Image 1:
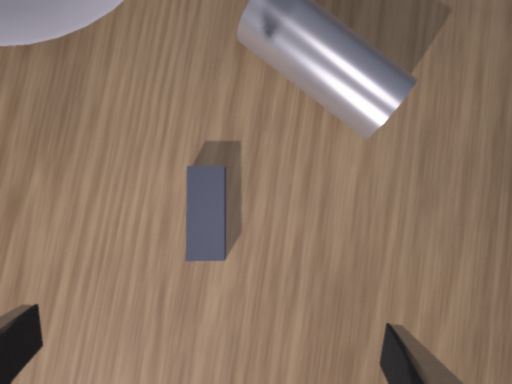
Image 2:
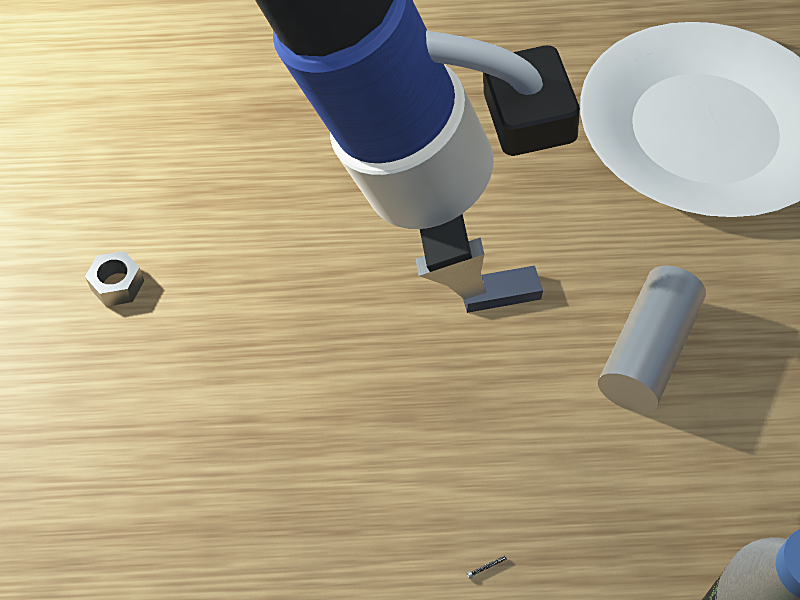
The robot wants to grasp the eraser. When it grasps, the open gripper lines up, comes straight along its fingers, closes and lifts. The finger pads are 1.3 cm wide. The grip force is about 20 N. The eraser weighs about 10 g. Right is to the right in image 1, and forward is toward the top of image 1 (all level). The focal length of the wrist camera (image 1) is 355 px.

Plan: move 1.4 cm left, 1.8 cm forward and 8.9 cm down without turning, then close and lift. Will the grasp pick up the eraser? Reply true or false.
false

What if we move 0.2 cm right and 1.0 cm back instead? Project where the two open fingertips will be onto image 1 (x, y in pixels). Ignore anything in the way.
(45, 361) and (389, 380)

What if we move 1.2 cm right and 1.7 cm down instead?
(112, 309) and (401, 325)
